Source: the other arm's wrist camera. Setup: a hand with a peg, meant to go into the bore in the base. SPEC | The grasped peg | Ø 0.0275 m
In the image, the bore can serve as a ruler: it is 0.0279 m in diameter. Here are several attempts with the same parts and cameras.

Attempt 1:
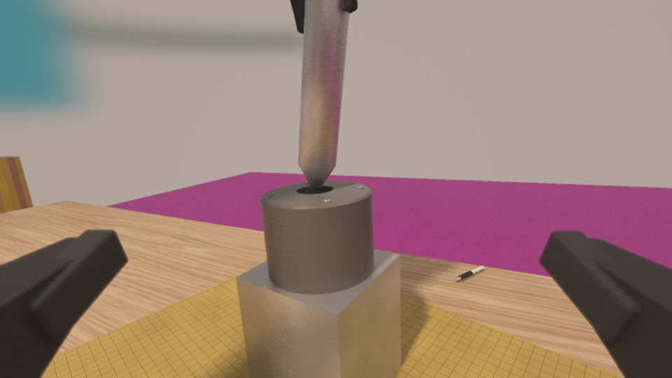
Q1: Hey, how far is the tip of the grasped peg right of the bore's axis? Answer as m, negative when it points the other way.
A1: 0.0008
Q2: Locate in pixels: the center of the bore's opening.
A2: (314, 189)
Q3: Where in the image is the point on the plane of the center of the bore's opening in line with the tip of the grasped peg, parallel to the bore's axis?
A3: (315, 189)

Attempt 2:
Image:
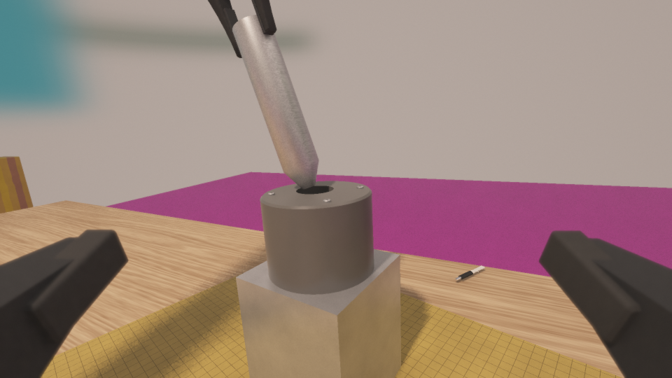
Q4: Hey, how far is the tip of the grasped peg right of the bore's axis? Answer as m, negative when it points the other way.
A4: -0.0043
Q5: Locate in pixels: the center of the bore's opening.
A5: (314, 189)
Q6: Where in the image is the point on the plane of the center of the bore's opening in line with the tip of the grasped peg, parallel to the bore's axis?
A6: (309, 189)

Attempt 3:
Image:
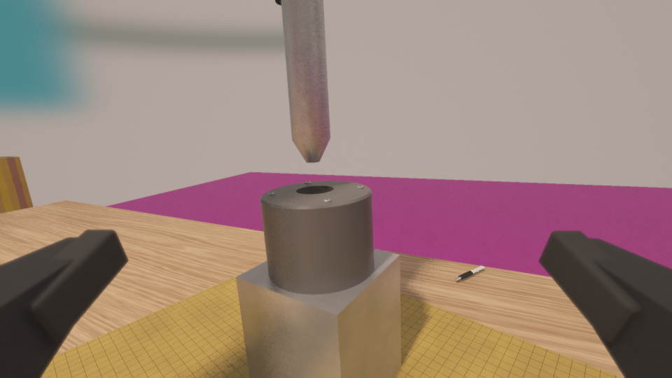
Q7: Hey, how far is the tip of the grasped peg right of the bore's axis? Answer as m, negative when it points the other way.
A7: 0.0000
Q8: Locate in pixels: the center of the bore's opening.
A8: (314, 189)
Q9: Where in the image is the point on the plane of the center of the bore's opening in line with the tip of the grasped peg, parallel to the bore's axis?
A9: (314, 189)

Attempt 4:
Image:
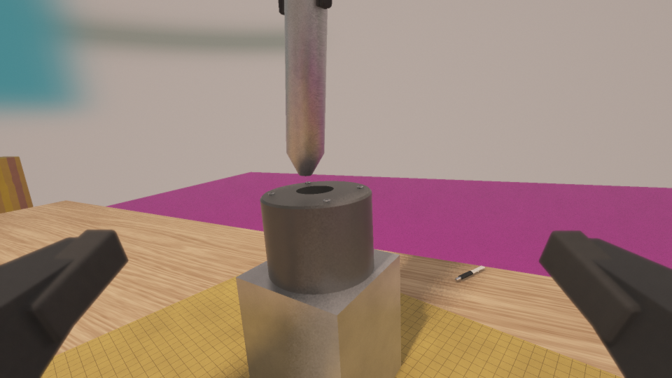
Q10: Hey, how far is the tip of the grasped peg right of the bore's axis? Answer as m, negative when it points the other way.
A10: -0.0062
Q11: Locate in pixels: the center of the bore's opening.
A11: (314, 189)
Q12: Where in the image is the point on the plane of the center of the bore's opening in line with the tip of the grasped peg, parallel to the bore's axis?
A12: (306, 189)

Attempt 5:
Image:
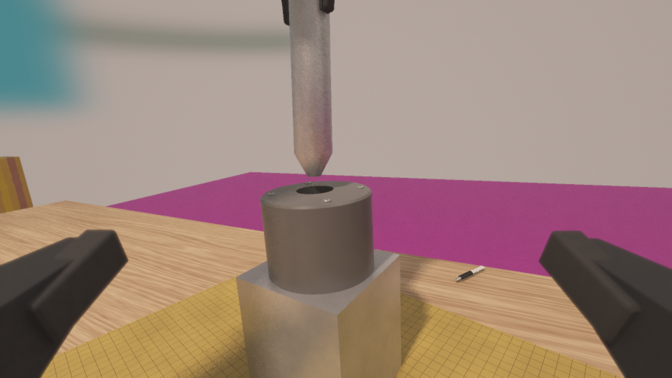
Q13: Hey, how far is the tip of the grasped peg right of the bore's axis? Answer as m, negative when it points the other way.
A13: 0.0001
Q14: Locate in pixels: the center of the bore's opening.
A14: (314, 189)
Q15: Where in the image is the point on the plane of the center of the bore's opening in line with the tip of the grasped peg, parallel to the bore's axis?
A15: (315, 190)
